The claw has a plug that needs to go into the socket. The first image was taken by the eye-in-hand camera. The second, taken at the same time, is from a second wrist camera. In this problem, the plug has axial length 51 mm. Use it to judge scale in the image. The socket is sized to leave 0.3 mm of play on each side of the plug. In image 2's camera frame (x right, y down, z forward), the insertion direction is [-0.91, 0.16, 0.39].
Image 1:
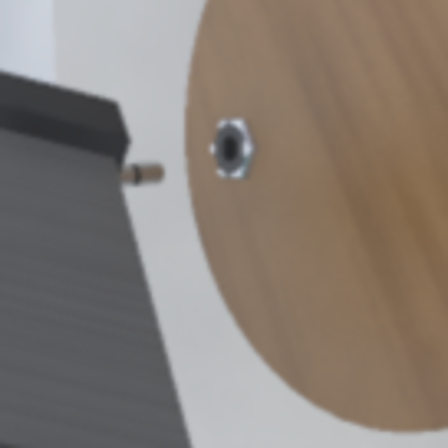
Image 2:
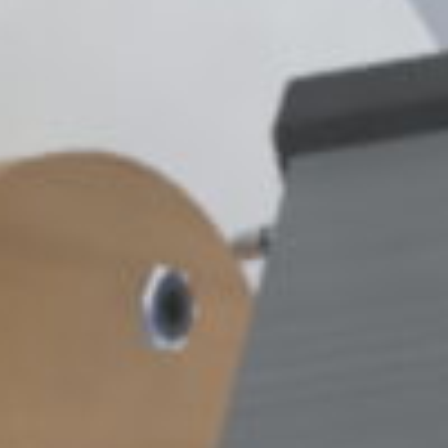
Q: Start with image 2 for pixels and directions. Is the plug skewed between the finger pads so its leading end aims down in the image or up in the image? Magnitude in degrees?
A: Hard to tell from this view: probably between 0° and 30° down. A closer look or another angle would help.
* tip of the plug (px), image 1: (160, 172)
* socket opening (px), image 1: (229, 148)
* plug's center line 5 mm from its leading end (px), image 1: (130, 174)
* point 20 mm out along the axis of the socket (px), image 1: (110, 144)
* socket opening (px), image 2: (172, 307)
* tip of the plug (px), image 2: (237, 247)
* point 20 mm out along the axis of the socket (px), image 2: (327, 295)
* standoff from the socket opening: 9.2 mm
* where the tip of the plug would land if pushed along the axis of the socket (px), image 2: (169, 254)
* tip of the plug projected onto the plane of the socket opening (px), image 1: (212, 173)
